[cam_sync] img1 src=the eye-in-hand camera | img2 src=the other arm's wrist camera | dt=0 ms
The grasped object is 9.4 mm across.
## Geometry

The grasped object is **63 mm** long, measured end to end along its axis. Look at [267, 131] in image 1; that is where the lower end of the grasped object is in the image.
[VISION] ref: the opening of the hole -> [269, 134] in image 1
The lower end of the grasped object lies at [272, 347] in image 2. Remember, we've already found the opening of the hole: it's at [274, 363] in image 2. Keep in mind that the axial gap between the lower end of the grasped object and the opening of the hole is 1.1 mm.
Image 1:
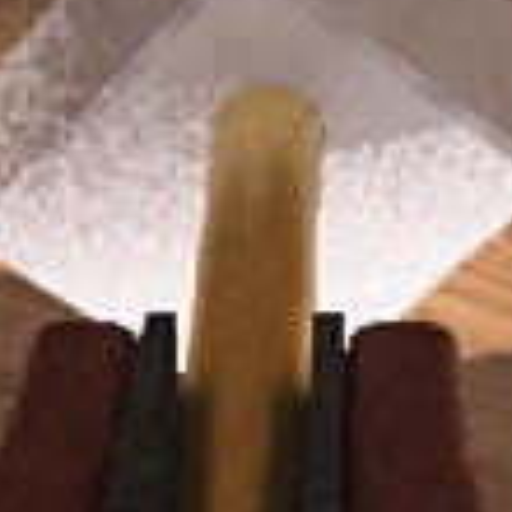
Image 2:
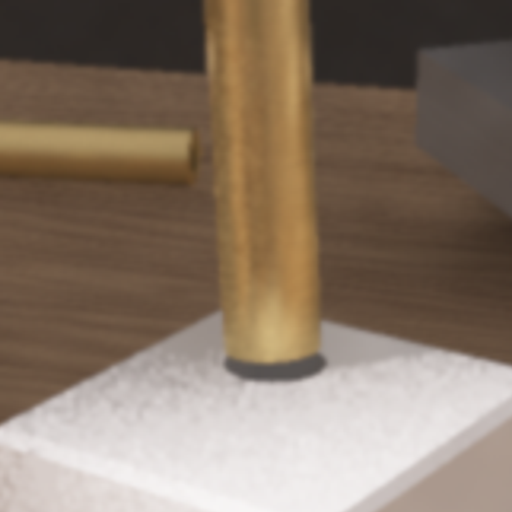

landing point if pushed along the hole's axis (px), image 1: [267, 123]
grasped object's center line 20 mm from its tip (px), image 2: [263, 142]
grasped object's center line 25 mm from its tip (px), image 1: [255, 293]
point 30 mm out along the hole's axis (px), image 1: [268, 366]
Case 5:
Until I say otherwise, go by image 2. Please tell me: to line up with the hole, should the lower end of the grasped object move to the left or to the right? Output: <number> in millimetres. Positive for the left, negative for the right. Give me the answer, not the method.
0
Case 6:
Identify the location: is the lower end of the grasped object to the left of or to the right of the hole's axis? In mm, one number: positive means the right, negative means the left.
0
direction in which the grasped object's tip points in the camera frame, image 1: [0.00, -0.54, 0.84]
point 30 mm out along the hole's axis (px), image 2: [275, 56]
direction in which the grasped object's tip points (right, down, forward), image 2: [0.08, 0.93, 0.36]
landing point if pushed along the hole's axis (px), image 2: [272, 358]
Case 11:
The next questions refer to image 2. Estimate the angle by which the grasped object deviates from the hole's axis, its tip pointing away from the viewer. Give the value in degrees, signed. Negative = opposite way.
-6
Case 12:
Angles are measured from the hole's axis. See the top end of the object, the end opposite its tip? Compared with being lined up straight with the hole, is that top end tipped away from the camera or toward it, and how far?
Away from the camera, 6 degrees.
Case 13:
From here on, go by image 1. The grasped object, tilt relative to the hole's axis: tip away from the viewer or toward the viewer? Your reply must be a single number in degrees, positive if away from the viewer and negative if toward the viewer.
6
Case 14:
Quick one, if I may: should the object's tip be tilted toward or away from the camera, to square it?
Toward
